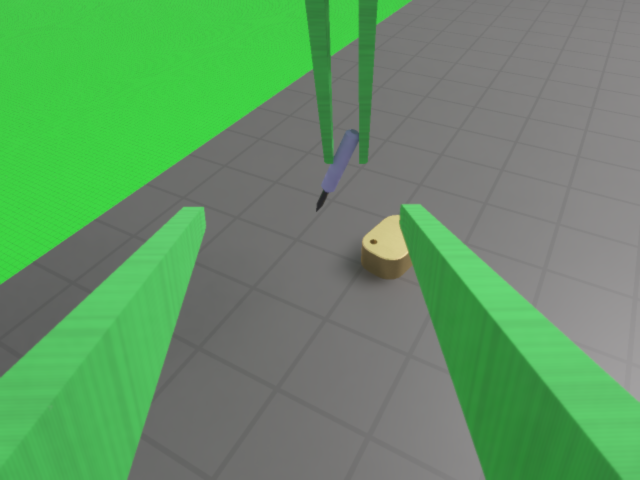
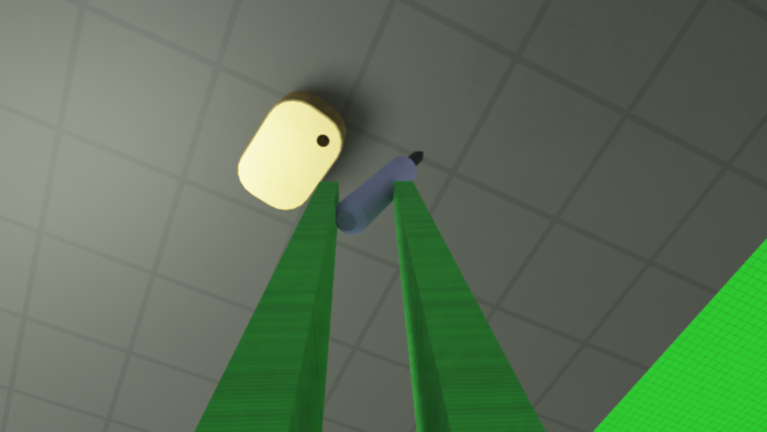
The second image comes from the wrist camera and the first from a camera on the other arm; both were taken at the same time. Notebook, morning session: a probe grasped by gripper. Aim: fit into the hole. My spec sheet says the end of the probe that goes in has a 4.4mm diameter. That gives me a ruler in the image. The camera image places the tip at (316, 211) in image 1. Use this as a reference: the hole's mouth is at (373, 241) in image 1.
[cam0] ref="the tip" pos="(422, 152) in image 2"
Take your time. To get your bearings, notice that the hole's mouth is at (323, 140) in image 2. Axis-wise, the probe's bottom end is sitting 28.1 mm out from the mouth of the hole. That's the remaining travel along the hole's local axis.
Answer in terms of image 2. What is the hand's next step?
Swing the probe's tail end 21.2 degrees right, pivoting on its tip. Shift the probe 39 mm left and 8 mm away from the camera. Then push it straight in.
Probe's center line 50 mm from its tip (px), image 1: (344, 151)
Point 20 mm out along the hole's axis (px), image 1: (375, 219)
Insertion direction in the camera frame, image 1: [0.01, 0.75, 0.66]
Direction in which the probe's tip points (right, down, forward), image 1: [-0.35, 0.68, 0.65]
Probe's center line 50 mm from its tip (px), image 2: (368, 200)
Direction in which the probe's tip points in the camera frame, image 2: [0.37, -0.38, 0.85]
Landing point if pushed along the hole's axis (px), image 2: (417, 132)
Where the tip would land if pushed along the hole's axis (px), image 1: (317, 243)
